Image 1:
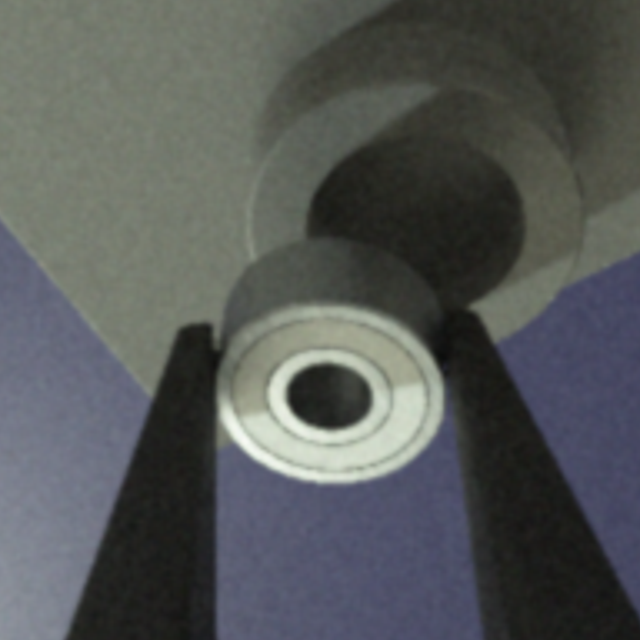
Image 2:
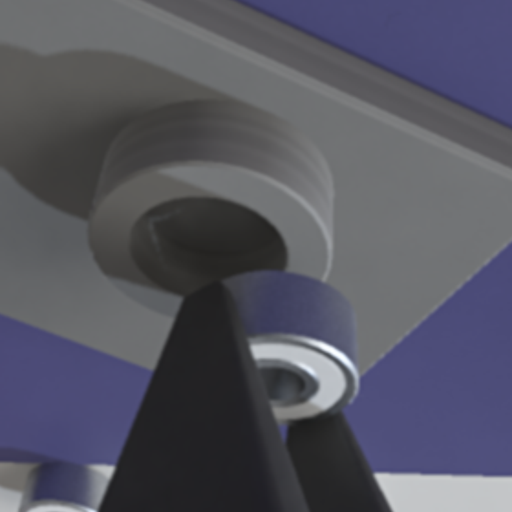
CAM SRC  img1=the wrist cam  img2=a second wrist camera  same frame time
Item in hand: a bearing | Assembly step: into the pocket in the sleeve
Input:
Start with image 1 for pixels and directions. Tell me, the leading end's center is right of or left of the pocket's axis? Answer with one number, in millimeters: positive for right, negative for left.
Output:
-8.0

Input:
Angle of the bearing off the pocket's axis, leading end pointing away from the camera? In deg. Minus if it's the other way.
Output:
0

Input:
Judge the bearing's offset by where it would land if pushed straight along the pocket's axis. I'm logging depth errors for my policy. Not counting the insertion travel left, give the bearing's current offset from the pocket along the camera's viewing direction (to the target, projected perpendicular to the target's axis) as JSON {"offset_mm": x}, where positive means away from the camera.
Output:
{"offset_mm": 4.8}

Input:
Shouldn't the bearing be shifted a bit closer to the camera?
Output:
Yes

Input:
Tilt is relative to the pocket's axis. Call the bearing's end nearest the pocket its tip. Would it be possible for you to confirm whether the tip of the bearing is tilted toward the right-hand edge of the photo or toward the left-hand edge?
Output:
It is tilted toward the right-hand edge.

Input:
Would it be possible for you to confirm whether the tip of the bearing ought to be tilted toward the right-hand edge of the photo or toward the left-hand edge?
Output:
It ought to be tilted toward the left-hand edge.

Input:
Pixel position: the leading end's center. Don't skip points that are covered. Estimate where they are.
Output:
[331, 328]

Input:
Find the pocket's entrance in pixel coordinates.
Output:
[415, 229]

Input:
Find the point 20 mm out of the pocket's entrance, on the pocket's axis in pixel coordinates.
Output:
[437, 386]

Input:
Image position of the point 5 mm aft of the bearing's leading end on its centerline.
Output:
[330, 368]

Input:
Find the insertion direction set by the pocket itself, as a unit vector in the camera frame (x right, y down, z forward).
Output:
[0.03, -0.42, 0.91]

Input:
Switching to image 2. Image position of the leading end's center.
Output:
[275, 320]

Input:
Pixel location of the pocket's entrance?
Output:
[207, 252]

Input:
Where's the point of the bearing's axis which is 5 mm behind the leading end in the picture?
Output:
[274, 357]

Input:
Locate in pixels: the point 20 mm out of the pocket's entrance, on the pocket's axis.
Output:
[186, 397]

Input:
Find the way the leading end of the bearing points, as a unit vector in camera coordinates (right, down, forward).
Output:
[0.08, -0.67, 0.73]

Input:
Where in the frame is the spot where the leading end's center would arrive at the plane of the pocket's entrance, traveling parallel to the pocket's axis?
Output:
[278, 275]

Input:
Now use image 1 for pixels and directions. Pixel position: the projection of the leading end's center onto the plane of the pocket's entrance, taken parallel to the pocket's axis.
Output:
[330, 280]
